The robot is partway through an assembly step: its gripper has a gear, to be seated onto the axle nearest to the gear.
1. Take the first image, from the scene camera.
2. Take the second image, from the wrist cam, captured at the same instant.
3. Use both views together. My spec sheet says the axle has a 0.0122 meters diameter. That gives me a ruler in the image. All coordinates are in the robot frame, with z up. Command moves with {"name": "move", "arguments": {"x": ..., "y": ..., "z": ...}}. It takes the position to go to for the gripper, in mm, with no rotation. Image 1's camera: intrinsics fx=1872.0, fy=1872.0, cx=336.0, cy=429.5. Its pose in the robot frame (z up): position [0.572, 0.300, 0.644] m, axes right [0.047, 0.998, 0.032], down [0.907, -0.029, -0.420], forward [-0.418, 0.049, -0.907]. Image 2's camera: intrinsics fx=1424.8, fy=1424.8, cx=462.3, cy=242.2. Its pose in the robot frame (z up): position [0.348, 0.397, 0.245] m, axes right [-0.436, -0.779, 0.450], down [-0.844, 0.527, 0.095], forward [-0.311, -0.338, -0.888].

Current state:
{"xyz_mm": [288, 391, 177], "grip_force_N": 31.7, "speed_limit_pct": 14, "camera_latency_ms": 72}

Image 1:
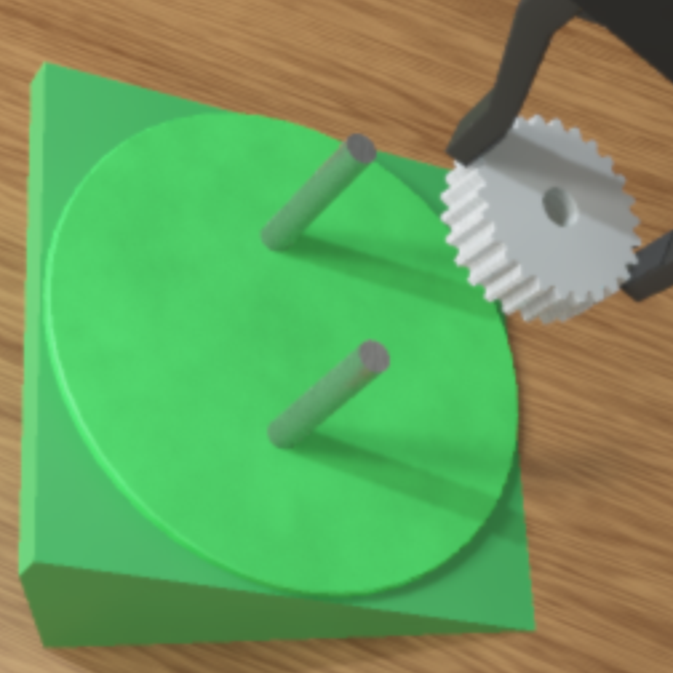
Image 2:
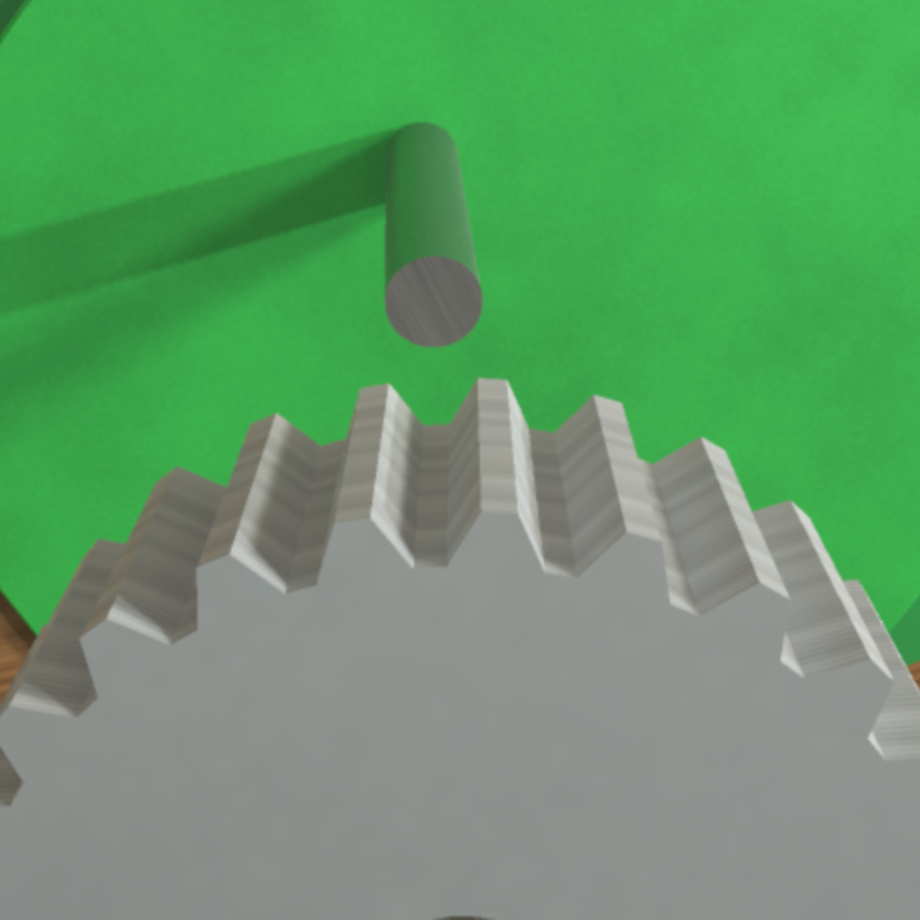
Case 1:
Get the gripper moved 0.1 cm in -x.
{"name": "move", "arguments": {"x": 287, "y": 391, "z": 177}}
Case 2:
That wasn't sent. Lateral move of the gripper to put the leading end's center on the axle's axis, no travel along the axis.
{"name": "move", "arguments": {"x": 288, "y": 390, "z": 177}}
